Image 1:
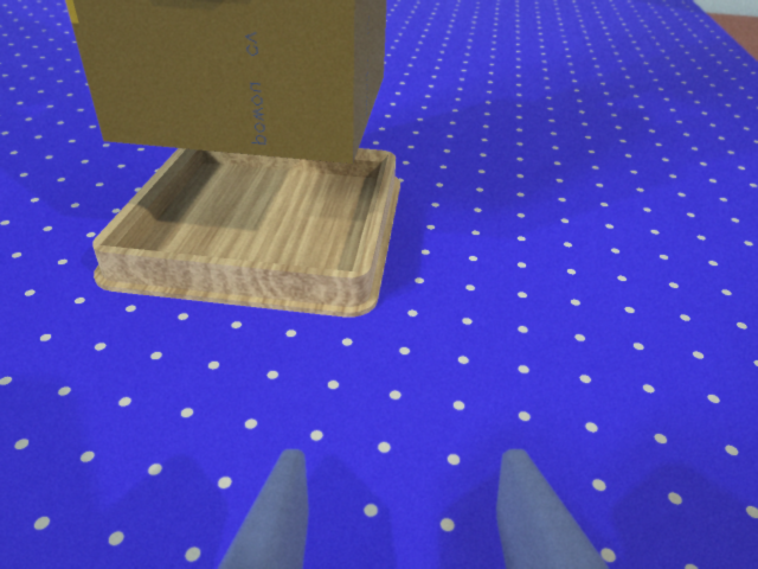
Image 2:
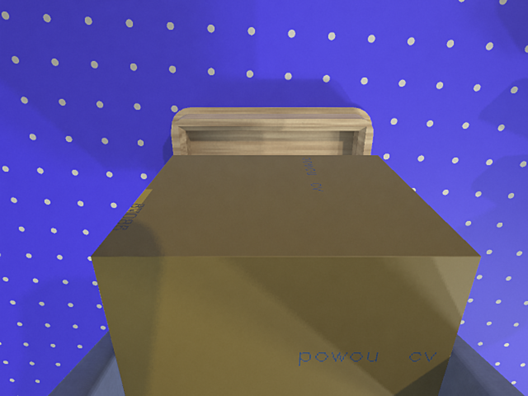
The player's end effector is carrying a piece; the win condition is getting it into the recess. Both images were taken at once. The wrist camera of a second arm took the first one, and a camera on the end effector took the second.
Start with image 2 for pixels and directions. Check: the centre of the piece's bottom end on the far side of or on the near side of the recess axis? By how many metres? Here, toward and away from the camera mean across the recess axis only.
Near side, 0.0019 m
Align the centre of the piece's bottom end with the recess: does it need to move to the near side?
No
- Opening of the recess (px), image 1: [264, 193]
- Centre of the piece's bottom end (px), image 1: [262, 105]
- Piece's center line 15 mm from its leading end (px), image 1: [256, 45]
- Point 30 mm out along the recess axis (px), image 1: [254, 91]
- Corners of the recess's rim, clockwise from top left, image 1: [200, 140], [381, 156], [351, 266], [111, 241]
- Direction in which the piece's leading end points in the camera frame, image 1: [-0.04, 0.79, 0.62]
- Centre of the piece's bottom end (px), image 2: [274, 242]
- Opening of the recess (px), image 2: [271, 211]
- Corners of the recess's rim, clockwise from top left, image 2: [184, 132], [360, 132], [343, 276], [198, 276]
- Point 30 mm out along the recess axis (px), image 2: [273, 254]
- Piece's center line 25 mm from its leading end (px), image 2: [276, 295]
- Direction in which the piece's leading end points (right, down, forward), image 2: [0.00, -0.42, 0.91]
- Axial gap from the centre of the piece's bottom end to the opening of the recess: 0.0265 m
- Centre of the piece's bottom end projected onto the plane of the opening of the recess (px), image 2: [272, 206]
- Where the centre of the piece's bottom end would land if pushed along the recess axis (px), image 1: [270, 194]
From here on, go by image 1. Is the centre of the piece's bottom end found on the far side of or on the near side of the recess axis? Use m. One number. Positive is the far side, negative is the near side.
-0.0009
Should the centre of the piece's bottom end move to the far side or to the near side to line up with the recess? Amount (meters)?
Far side, 0.0009 m
